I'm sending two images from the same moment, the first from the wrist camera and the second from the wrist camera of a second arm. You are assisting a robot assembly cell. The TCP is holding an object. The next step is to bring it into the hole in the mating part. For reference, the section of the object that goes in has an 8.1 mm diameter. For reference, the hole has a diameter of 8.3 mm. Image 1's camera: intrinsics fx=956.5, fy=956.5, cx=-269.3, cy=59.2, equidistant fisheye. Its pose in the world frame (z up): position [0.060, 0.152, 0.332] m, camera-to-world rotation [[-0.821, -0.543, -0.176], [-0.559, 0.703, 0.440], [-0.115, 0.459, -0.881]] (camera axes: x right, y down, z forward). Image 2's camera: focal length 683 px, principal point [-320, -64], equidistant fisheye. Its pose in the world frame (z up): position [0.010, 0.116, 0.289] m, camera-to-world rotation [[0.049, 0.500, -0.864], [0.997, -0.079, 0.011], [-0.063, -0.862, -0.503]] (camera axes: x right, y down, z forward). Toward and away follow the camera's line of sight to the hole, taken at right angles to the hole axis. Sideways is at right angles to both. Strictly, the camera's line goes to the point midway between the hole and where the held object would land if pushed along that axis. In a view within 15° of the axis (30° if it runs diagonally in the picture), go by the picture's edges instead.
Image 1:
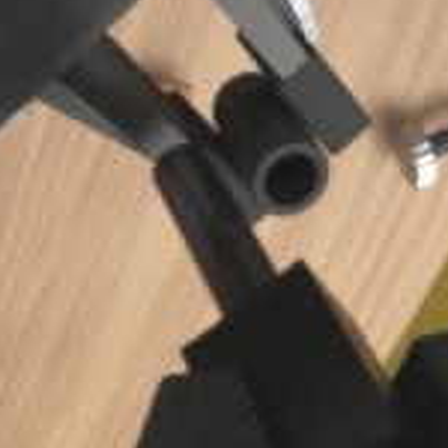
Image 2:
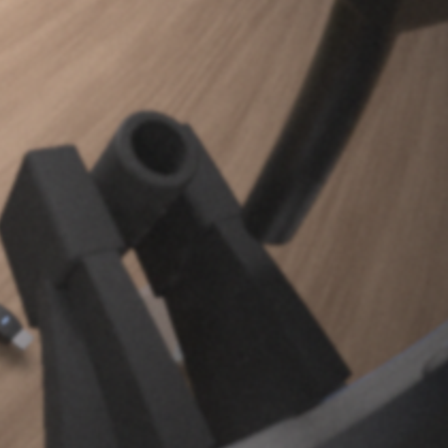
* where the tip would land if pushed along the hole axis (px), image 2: [262, 228]
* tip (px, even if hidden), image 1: [178, 165]
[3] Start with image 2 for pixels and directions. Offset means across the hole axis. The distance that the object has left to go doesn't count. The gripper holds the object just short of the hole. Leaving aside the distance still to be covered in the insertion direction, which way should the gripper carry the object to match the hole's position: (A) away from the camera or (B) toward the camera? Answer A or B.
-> B
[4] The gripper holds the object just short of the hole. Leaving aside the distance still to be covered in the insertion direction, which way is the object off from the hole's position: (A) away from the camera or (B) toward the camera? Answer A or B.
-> A
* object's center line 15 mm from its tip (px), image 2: [320, 124]
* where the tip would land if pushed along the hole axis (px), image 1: [176, 162]
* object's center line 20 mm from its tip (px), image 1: [234, 265]
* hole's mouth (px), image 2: [159, 146]
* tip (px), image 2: [266, 224]
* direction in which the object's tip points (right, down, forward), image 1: [0.03, -0.49, 0.87]
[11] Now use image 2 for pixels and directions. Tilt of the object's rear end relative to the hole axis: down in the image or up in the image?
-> up
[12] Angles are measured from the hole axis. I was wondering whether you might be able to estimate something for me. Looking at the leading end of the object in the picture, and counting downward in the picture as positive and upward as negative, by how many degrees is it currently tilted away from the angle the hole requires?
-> +12°
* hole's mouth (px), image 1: [291, 180]
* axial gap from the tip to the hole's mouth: 0.8 mm
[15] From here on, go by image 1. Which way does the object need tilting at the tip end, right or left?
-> Right
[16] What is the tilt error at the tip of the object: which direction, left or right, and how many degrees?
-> Left, 4°
